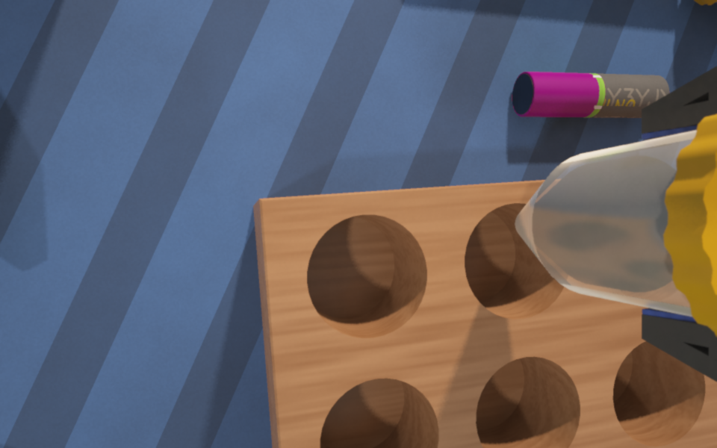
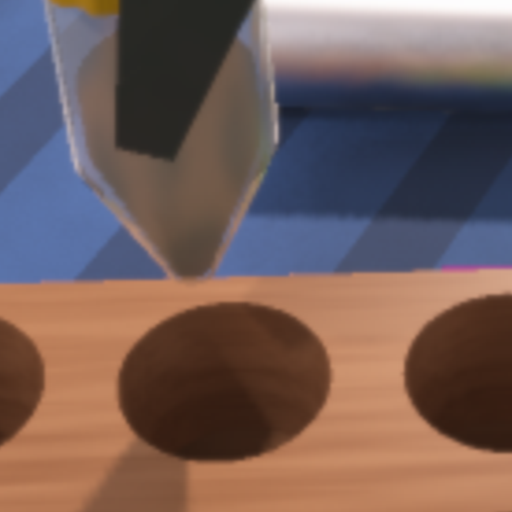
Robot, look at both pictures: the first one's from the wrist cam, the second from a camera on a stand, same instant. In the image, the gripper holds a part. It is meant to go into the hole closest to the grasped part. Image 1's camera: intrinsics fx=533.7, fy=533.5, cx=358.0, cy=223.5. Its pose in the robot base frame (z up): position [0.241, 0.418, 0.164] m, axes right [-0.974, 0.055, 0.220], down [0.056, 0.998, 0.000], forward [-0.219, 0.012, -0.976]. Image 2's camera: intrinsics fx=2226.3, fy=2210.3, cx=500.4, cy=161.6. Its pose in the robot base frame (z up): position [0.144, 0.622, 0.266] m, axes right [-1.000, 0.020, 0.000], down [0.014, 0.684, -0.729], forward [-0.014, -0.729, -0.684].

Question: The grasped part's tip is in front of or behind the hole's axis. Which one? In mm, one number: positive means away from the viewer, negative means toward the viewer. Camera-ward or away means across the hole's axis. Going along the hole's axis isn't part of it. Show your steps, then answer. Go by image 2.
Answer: Image 2: tip at (192, 267), hole at (224, 379)
Image 1: tip at (528, 223), hole at (518, 261)
Let g be the gap along the axis, d the offset away from image 2's camera, and s the offset to the right in image 2
s ≈ -2.1 mm
In image 2 it looks 14.9 mm out along the axis: 0.66 g + 0.75 d = 14.9
In image 1 it looks -8.2 mm across the axis (down is positive): -0.94 d - 0.35 s = -8.2
Solving: g = 11.8 mm, d = 9.5 mm
=> +9.5
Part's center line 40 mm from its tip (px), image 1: (676, 223)
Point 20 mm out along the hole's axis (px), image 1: (569, 267)
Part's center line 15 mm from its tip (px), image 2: (181, 184)
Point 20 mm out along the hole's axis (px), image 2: (210, 272)
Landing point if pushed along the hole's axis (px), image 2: (201, 328)
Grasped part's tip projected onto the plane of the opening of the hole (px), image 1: (502, 223)
